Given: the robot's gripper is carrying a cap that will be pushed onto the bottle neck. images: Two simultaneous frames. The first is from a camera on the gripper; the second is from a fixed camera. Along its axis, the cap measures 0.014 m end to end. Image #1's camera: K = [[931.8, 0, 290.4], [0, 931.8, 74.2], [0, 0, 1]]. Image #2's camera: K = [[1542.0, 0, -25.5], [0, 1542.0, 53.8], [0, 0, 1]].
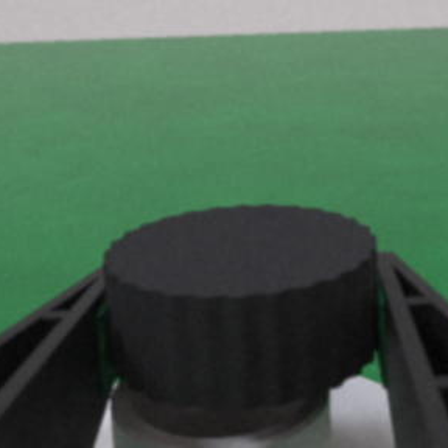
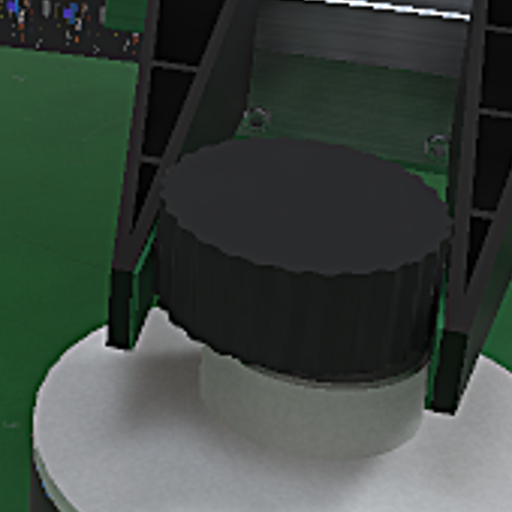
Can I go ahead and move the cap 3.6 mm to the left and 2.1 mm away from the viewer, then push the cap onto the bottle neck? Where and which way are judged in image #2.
No. That move goes the wrong way. Swing the cap's top 3° away from the viewer, pivoting on its leading end. Move the cap 3.6 mm to the right and 2.1 mm away from the viewer. Then slide it straight on.
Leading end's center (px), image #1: (246, 342)
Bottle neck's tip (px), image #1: (220, 386)
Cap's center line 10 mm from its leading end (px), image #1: (242, 271)
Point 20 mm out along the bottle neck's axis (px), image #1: (213, 245)
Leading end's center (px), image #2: (292, 294)
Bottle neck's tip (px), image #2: (317, 325)
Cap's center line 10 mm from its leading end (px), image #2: (300, 227)
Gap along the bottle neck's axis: 5.1 mm
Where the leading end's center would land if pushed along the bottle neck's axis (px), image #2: (288, 329)
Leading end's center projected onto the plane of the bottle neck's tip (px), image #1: (247, 376)

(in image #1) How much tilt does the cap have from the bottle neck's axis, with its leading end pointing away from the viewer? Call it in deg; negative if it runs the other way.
-3

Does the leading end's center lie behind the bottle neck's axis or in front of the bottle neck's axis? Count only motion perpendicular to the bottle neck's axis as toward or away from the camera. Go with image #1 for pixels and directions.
Behind

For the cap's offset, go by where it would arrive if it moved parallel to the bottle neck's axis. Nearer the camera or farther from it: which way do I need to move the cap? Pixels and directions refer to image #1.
Nearer the camera.

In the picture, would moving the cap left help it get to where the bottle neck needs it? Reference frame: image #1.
Yes
